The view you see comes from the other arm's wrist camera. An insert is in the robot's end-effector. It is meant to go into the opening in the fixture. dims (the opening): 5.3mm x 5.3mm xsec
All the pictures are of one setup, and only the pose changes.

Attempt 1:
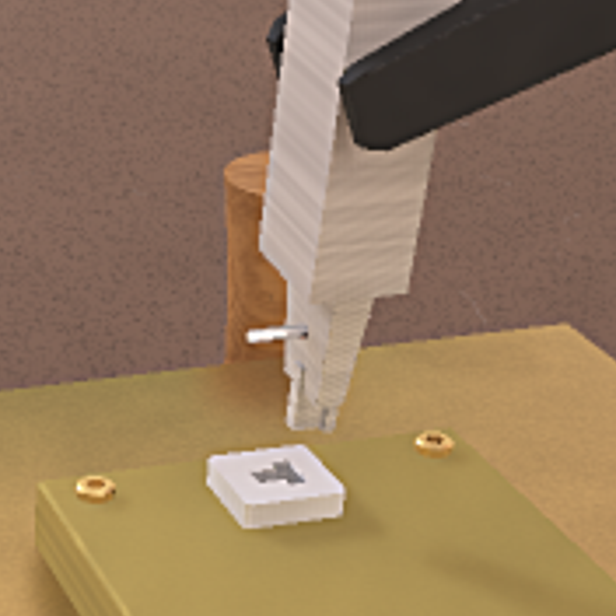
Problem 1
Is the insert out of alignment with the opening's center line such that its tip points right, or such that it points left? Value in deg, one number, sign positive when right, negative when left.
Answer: -1
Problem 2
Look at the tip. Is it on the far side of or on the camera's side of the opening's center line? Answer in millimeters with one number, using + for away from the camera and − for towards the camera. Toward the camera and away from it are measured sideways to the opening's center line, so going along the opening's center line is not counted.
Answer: 0.0
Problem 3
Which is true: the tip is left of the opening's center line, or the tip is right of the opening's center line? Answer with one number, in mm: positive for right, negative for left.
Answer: 2.8
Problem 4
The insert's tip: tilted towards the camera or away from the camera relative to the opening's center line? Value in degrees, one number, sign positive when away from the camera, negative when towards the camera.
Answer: 3
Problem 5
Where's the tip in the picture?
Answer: (307, 424)
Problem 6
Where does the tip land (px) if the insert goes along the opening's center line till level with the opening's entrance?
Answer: (300, 476)

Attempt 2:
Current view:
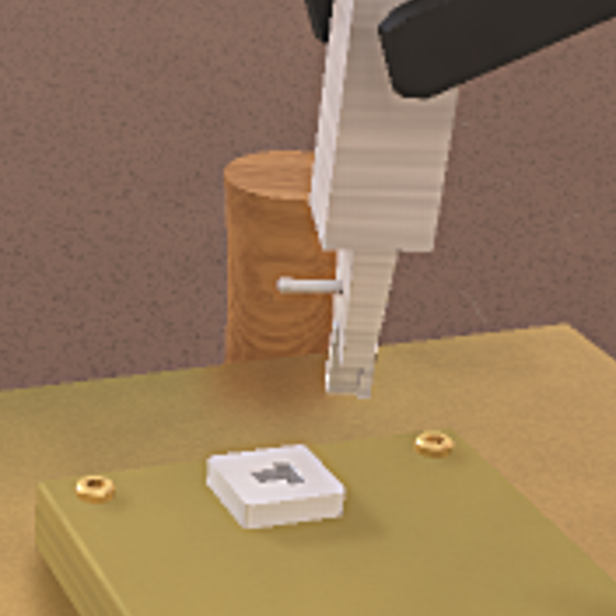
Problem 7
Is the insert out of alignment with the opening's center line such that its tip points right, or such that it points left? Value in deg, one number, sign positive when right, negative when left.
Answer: 0
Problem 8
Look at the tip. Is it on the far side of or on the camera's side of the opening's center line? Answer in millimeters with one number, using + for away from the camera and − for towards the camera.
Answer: -1.2
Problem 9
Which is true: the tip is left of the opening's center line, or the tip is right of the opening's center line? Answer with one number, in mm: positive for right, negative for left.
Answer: 6.6
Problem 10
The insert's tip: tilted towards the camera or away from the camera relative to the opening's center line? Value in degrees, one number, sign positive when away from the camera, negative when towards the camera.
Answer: 0
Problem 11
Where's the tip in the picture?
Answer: (346, 390)
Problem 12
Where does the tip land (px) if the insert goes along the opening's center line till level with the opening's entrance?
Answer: (333, 484)

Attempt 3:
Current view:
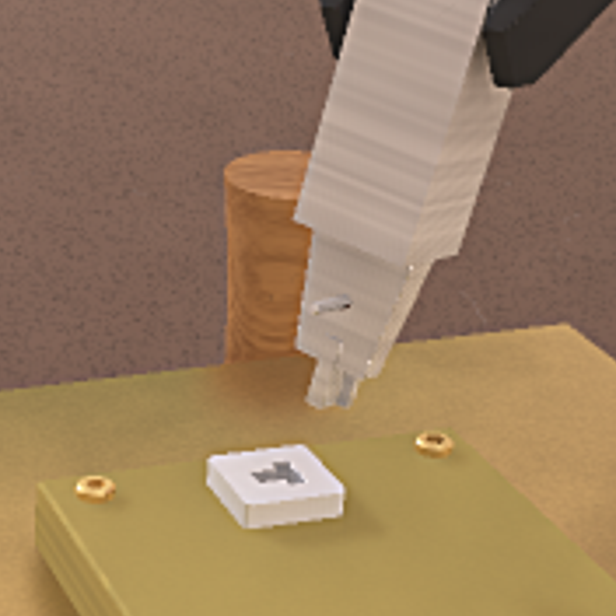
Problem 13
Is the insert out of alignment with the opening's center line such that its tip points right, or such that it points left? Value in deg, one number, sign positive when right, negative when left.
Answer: -9
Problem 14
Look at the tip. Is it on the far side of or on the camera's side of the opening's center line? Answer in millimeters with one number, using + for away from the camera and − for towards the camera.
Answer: -4.0
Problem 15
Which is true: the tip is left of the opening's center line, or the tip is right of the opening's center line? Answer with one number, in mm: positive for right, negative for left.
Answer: 4.3
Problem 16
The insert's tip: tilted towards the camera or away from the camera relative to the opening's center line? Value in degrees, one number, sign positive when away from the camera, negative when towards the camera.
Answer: -5
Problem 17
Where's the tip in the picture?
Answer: (323, 402)
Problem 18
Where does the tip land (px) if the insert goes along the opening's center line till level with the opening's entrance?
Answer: (311, 493)

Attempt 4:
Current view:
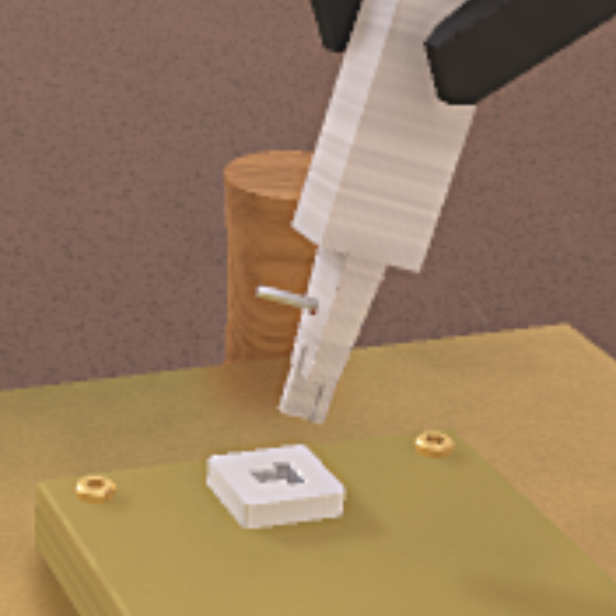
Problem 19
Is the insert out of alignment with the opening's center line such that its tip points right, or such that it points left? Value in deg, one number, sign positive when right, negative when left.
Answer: -11
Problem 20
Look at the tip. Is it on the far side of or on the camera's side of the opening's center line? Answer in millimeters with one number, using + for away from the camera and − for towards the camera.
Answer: -3.0
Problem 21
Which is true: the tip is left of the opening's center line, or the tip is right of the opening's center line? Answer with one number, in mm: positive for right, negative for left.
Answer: 1.8
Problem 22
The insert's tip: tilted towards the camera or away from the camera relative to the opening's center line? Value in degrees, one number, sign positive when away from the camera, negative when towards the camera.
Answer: -15
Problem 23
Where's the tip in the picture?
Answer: (299, 415)
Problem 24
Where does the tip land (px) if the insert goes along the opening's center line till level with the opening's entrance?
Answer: (290, 487)

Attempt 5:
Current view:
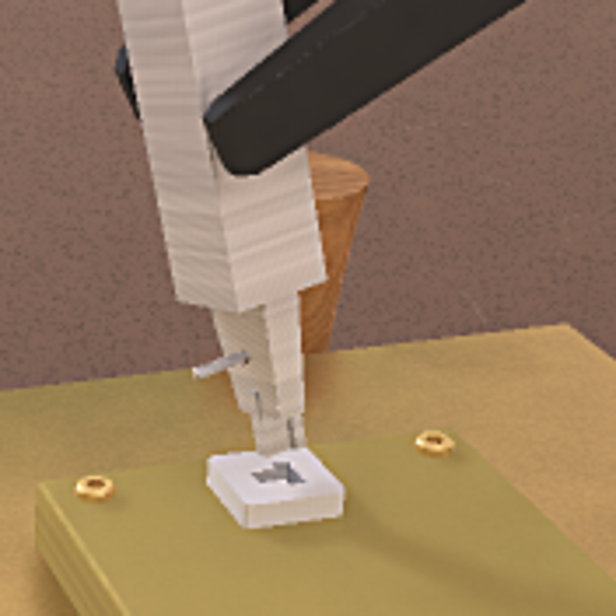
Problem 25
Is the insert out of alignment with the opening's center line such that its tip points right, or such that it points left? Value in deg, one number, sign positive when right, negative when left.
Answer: 16
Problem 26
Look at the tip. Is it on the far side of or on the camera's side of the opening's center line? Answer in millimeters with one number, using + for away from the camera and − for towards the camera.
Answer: 0.0
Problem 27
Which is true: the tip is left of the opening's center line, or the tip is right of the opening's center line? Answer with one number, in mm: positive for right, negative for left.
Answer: 0.0
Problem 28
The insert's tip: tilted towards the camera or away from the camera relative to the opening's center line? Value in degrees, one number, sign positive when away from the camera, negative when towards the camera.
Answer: -8
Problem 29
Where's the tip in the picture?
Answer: (279, 450)
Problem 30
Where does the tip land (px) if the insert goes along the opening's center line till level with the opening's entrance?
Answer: (276, 474)

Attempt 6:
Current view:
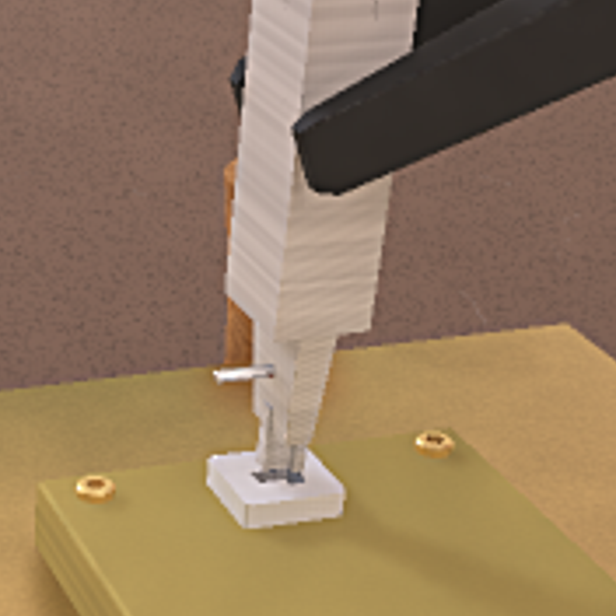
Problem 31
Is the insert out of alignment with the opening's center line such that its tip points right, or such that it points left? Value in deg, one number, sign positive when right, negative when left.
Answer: 0
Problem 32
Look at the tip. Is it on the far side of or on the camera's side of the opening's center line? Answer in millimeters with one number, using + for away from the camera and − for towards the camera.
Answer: 0.0
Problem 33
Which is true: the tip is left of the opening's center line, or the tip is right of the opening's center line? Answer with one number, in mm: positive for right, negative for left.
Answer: 0.0
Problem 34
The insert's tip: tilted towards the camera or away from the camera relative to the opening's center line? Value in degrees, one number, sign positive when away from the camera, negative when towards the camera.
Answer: 0
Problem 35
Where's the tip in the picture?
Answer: (277, 464)
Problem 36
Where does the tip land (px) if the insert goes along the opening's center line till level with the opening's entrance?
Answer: (276, 474)

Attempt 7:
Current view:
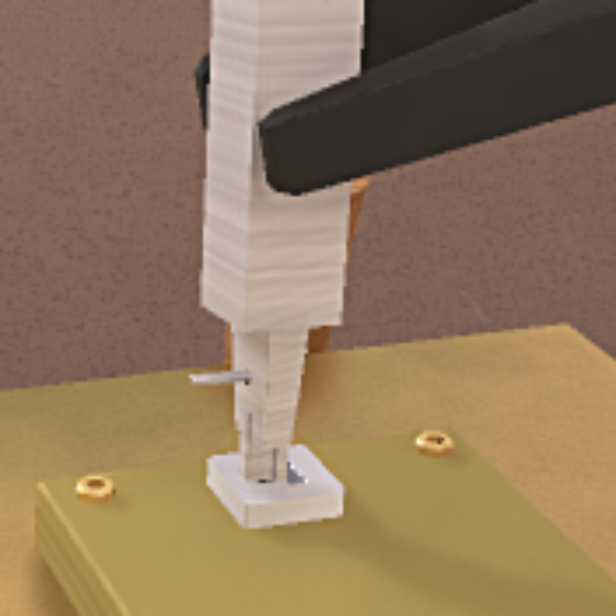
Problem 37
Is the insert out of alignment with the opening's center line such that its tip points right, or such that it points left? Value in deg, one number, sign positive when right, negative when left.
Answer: 3
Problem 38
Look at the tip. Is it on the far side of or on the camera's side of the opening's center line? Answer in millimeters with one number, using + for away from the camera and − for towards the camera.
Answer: -2.3
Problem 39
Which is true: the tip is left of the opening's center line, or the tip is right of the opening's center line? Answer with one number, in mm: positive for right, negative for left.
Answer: -1.8
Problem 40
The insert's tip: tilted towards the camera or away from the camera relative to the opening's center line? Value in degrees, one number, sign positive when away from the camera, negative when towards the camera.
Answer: -10
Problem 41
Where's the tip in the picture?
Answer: (260, 477)
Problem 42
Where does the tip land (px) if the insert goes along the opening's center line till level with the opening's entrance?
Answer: (259, 481)

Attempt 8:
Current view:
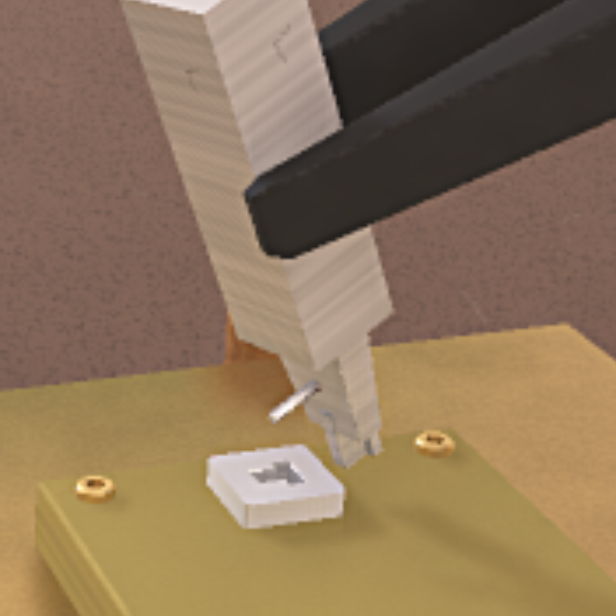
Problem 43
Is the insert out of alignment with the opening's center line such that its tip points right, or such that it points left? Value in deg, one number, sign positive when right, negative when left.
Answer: 21
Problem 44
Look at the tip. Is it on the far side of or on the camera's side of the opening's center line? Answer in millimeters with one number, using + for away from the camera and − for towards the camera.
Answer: 4.4
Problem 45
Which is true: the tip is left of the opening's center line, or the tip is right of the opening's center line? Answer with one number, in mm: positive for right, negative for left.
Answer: 8.8
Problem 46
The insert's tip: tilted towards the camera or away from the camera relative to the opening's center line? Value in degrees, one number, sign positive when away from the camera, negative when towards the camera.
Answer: 12
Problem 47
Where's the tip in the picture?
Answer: (355, 455)
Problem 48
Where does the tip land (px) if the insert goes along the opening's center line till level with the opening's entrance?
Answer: (354, 464)
